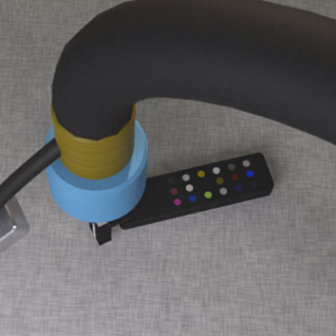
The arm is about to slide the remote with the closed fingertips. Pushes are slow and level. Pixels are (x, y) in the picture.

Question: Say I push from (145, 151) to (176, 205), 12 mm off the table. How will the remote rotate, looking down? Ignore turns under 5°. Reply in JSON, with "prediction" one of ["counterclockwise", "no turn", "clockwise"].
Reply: {"prediction": "counterclockwise"}
